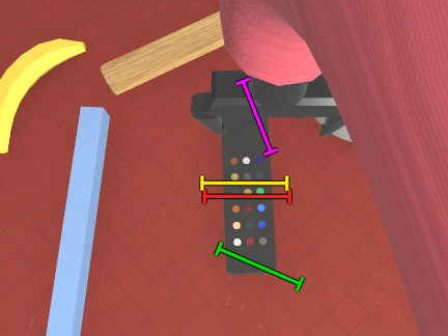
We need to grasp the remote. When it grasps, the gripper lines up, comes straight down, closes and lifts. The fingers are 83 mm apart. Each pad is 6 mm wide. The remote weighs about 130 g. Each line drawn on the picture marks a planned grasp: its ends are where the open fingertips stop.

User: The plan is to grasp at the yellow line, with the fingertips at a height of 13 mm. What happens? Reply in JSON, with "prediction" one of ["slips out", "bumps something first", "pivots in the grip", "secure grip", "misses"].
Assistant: {"prediction": "secure grip"}
